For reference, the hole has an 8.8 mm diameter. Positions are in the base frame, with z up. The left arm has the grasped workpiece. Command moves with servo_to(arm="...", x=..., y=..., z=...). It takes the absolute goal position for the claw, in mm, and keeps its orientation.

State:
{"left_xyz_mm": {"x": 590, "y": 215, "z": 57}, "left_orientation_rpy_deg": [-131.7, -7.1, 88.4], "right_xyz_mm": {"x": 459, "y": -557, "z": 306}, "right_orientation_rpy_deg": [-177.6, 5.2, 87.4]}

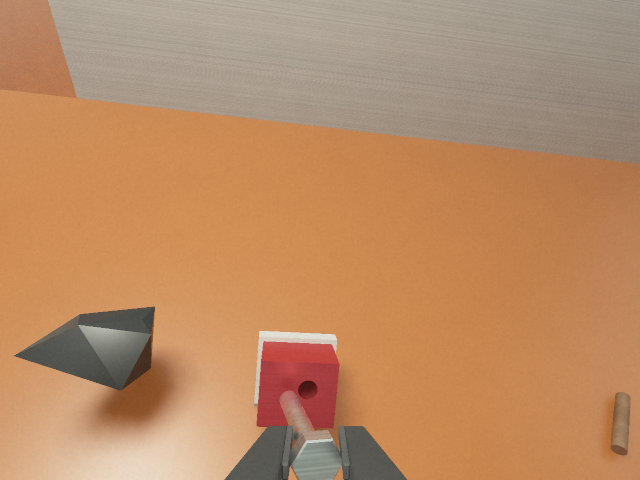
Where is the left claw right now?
{"x": 590, "y": 215, "z": 57}
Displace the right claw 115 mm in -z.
servo_to(arm="right", x=459, y=-557, z=191)
